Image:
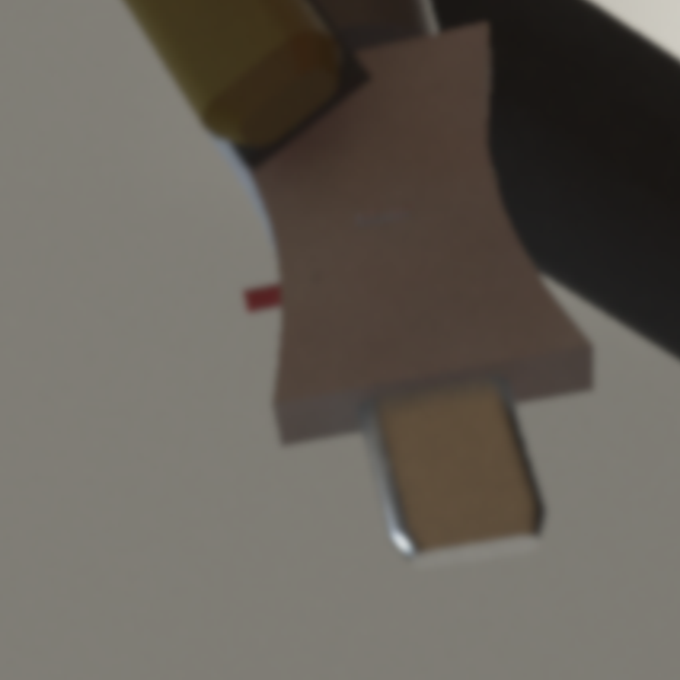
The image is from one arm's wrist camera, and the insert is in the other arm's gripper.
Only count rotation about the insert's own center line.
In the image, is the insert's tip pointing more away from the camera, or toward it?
toward
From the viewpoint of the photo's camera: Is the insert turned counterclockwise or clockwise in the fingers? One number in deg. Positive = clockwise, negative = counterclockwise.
+25.1
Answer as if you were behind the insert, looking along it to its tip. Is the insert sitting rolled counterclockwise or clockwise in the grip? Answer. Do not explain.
counterclockwise
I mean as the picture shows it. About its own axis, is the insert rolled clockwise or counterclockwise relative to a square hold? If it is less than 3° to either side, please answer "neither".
clockwise
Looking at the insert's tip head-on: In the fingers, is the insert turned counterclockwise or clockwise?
clockwise
